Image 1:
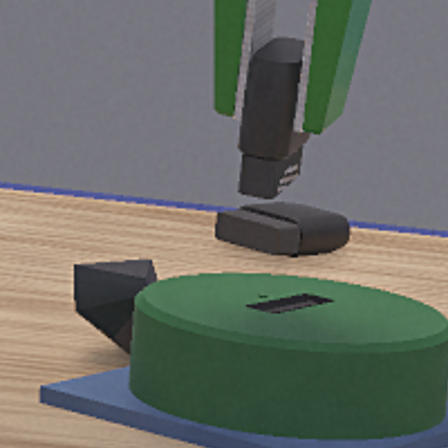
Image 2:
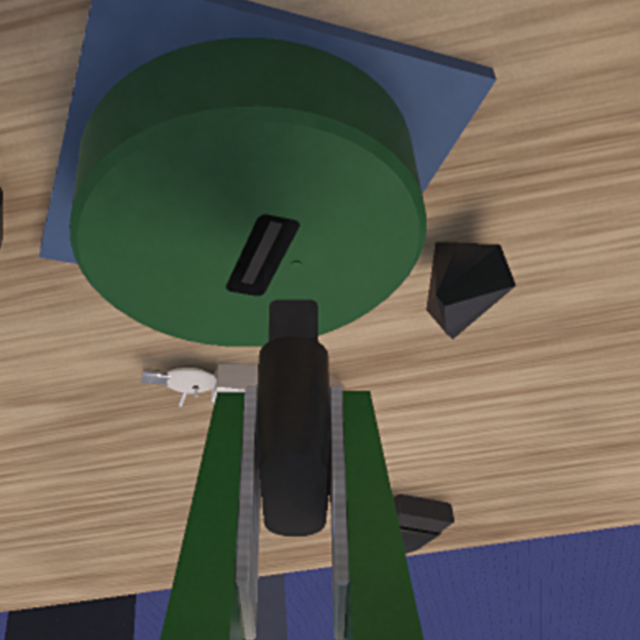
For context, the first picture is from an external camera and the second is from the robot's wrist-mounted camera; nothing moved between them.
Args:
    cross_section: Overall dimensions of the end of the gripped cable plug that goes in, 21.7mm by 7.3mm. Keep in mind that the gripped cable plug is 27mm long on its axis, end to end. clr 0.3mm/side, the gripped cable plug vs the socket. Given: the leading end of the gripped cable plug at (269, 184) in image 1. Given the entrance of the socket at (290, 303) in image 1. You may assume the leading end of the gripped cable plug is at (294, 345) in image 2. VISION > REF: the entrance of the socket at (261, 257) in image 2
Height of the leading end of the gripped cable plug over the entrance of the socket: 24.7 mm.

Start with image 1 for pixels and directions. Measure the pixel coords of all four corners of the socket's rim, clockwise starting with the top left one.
(242, 306), (305, 293), (337, 300), (274, 314)
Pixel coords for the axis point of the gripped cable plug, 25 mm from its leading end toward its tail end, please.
(284, 60)
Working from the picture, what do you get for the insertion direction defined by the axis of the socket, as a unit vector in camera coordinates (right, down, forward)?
[-0.13, 0.96, 0.27]
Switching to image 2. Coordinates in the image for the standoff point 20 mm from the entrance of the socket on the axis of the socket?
(265, 348)
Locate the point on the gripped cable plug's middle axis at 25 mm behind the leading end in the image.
(294, 485)
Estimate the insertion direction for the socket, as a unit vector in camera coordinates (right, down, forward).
[-0.06, -0.78, 0.63]
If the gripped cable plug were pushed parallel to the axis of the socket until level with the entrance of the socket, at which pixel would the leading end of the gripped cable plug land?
(286, 229)
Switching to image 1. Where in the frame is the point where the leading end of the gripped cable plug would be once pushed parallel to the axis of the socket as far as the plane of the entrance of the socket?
(258, 306)
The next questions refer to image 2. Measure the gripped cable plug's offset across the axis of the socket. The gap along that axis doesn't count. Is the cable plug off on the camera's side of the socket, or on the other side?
the camera's side
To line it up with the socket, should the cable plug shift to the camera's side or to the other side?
the other side
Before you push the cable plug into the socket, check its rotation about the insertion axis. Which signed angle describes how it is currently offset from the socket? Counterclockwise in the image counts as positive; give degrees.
+21°
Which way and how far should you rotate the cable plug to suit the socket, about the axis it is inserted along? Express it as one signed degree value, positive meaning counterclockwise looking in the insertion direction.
-21°
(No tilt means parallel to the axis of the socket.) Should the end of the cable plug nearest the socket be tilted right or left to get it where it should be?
left
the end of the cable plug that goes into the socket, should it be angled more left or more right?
left
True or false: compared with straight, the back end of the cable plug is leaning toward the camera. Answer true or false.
true
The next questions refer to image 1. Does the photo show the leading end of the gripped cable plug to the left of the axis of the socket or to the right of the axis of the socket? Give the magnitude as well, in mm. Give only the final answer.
Left, 6.3 mm
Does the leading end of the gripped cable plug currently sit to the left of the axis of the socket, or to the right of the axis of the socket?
Left
